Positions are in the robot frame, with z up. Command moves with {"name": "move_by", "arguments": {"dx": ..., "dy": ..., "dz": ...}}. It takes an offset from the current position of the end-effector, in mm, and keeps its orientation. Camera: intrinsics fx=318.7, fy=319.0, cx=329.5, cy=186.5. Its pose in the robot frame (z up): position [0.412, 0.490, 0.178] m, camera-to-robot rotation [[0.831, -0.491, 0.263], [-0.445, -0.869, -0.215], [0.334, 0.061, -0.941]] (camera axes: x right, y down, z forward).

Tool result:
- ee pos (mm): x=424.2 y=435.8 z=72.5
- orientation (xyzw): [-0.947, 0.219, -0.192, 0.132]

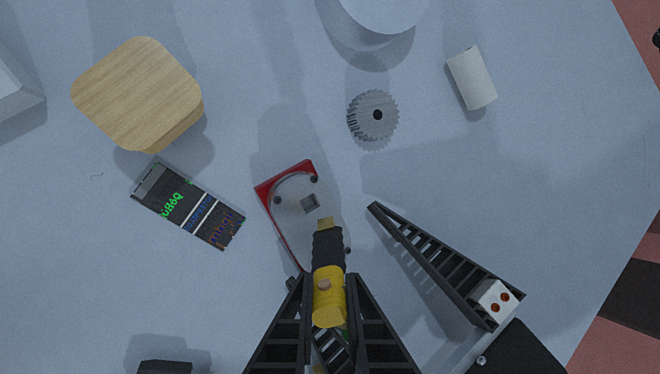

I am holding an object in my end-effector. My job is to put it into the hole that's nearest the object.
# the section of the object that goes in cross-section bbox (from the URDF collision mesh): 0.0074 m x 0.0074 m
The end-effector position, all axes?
x=424.2 y=435.8 z=72.5
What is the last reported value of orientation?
[-0.947, 0.219, -0.192, 0.132]
